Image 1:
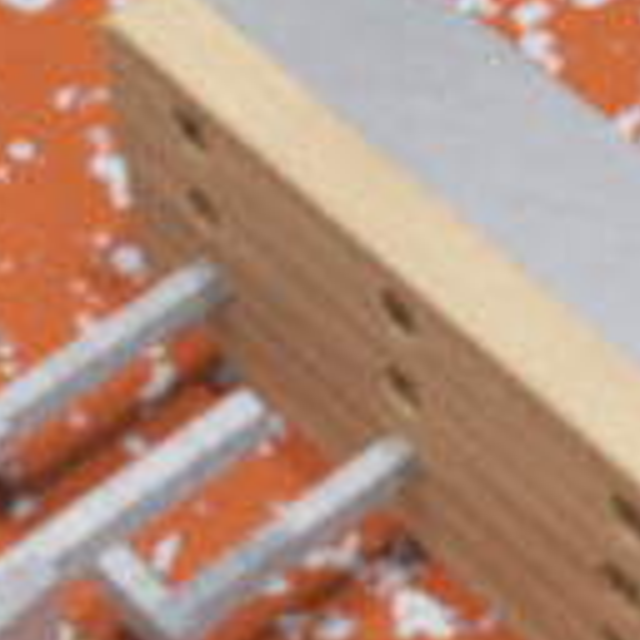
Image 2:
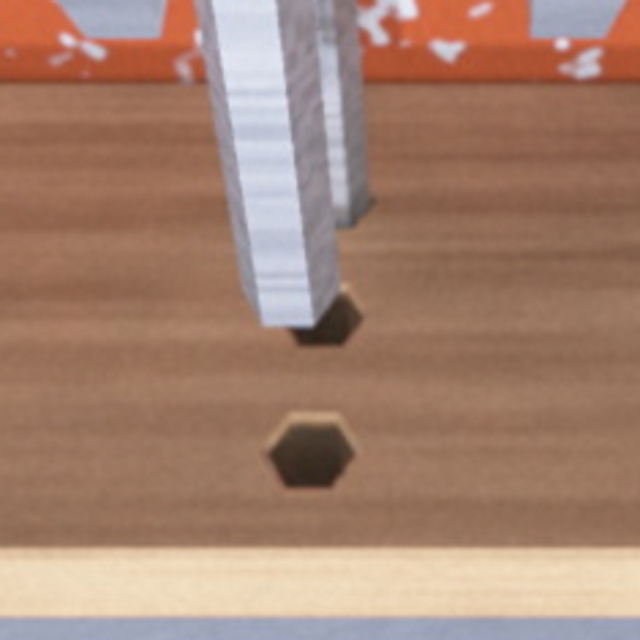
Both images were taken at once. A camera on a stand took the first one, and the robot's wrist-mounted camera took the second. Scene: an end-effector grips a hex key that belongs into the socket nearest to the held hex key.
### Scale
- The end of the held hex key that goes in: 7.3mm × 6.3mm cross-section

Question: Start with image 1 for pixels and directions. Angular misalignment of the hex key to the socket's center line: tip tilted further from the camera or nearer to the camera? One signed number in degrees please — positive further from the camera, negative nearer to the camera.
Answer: 0.1

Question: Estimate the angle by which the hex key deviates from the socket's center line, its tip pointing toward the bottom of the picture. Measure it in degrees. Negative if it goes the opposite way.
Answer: -0.1

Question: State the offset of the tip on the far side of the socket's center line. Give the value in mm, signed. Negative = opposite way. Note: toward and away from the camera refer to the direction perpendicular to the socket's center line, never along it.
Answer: 0
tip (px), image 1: x=258, y=413
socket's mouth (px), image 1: x=396, y=317
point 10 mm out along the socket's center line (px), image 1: x=331, y=363
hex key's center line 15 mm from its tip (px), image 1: x=155, y=485
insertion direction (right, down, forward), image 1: [0.76, -0.57, 0.31]
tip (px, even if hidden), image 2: x=292, y=294
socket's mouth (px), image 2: x=311, y=450
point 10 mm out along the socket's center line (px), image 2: x=302, y=381
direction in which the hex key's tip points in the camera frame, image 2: [0.00, 0.74, 0.67]
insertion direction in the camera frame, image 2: [0.00, 0.74, 0.67]
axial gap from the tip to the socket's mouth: 21 mm
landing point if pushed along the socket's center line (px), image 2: x=312, y=450
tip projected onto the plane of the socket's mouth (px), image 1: x=396, y=317
